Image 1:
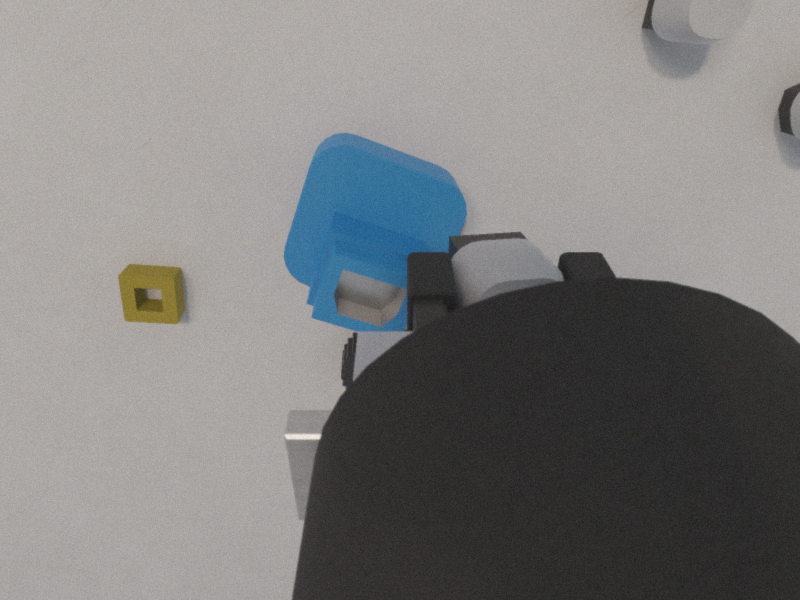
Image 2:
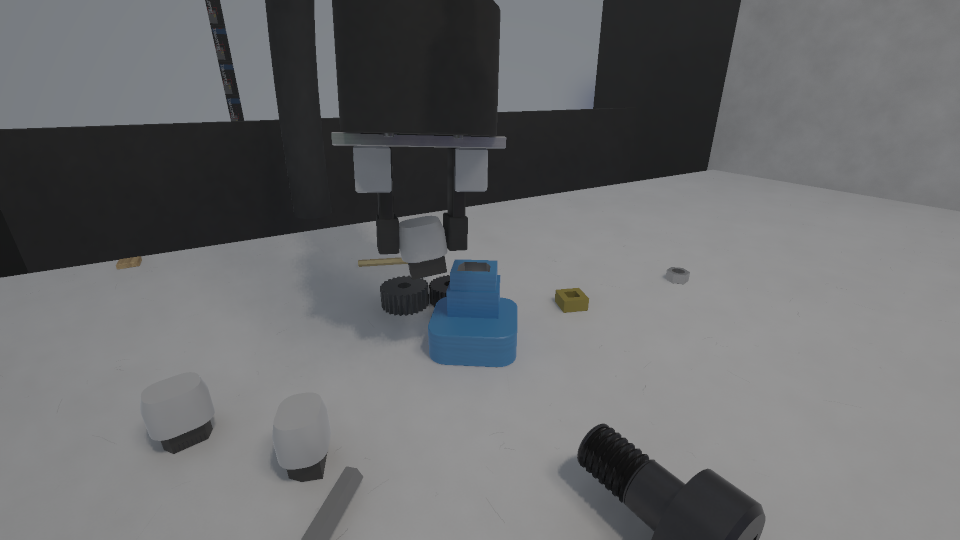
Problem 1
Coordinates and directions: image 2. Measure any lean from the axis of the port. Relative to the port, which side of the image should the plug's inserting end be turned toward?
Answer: Left
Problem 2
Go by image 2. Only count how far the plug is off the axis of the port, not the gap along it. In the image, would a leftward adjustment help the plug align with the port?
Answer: No
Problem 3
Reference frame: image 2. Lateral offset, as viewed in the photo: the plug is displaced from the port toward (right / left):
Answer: Left
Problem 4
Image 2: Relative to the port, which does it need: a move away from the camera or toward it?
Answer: away
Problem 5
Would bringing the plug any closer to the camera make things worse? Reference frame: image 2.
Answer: Yes
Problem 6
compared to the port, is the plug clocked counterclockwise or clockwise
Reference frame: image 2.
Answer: counterclockwise
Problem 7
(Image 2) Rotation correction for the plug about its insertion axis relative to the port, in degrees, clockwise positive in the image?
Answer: +21
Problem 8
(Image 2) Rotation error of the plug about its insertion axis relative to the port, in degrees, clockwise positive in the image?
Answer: -21
